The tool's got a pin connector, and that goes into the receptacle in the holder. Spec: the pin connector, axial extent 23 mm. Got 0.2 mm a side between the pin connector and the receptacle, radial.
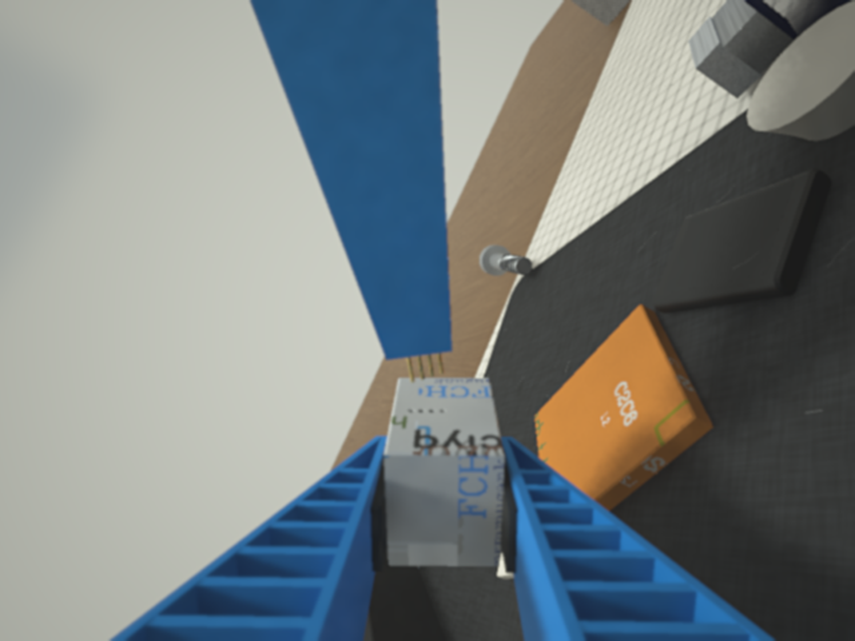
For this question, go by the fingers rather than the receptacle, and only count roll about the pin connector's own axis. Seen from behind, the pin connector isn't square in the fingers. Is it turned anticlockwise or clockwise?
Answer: anticlockwise
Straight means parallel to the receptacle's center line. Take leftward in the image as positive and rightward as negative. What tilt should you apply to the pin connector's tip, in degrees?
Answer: 8.3°
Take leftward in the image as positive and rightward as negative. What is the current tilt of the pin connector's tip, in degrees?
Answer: -8.3°
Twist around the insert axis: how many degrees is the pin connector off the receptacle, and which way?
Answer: 23.3°, counterclockwise
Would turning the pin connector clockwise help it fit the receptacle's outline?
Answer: Yes.
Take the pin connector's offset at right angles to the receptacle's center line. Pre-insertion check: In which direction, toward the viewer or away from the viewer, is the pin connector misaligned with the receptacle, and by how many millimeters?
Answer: Away from the viewer, 3.0 mm
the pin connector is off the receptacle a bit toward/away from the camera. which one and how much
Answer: away, 3.0 mm
